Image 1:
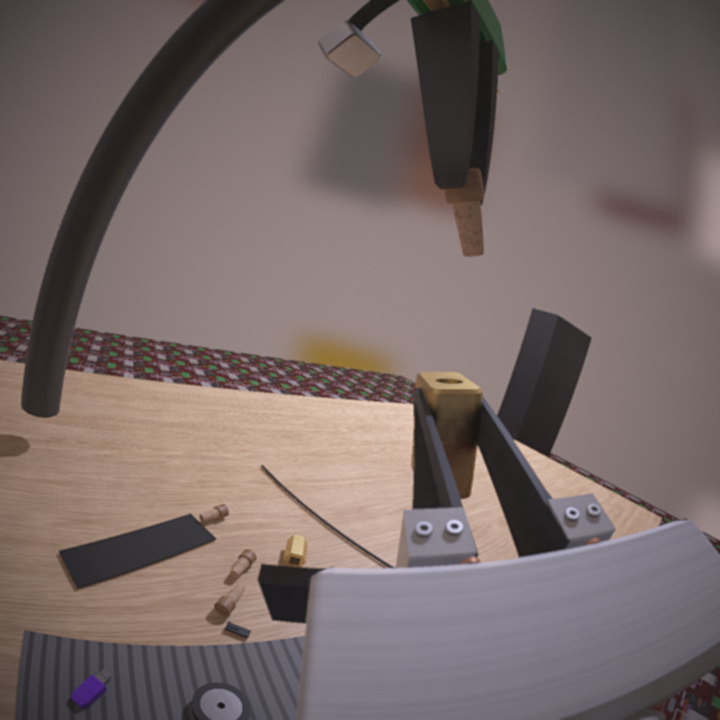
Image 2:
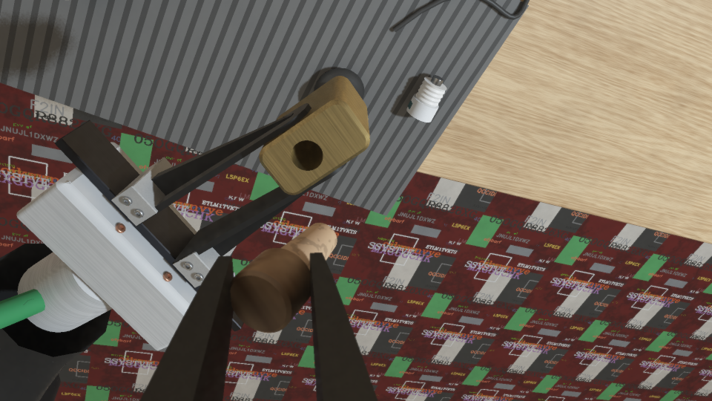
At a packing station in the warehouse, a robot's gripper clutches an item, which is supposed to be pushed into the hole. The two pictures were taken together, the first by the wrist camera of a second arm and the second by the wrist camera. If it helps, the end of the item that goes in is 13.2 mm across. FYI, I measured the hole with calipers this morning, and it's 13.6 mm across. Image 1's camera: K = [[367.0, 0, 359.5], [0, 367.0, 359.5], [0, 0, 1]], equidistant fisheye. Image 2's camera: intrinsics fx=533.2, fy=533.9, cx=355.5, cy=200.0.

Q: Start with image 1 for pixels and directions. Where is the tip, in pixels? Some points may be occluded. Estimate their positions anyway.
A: [473, 254]

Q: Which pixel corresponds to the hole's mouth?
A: [449, 381]

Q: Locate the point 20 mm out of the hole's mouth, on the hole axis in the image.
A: [451, 339]

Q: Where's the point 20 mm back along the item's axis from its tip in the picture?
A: [467, 214]

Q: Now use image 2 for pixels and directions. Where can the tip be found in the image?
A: [322, 237]

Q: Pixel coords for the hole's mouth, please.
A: [307, 155]

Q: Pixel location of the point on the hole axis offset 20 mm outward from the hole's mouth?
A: [303, 172]

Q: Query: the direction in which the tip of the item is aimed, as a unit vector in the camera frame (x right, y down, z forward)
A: [0.35, -0.35, 0.87]

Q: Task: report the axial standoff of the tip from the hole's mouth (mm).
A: 61.3

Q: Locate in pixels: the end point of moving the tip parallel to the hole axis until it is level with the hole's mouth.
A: [329, 171]

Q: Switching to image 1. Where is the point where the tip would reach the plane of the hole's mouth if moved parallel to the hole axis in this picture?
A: [469, 379]

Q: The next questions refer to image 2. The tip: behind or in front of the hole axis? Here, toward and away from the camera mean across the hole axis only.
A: behind

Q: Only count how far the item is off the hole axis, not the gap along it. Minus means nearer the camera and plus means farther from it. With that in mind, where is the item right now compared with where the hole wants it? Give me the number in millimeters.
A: +5.0 mm

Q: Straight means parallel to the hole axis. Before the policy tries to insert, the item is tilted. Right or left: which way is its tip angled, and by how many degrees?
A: Right, 20 degrees

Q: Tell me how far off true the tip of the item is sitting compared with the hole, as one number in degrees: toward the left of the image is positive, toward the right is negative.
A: -20°

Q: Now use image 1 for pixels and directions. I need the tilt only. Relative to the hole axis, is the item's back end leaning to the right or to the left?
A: left

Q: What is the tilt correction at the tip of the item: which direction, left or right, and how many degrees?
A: Left, 8°
